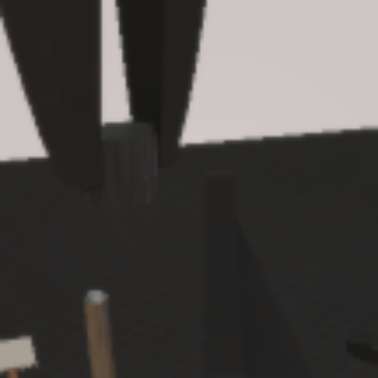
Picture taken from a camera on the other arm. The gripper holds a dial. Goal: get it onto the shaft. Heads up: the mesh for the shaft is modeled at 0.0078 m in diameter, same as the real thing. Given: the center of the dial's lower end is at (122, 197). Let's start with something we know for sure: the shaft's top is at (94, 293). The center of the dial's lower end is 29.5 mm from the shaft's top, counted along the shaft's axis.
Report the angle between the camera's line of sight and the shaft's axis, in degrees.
67.3
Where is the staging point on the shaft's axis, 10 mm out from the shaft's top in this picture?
(91, 264)
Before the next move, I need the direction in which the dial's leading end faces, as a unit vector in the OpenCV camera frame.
[0.07, 0.94, 0.34]
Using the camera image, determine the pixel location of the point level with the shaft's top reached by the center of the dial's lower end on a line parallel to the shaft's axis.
(130, 283)
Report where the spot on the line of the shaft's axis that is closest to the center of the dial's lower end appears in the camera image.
(84, 205)
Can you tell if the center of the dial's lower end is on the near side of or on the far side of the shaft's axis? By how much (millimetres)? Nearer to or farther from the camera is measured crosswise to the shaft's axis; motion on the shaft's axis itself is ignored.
Hard to tell from this view: probably between 6.0 mm to the near side and 6.0 mm to the far side. A closer look or another angle would help.
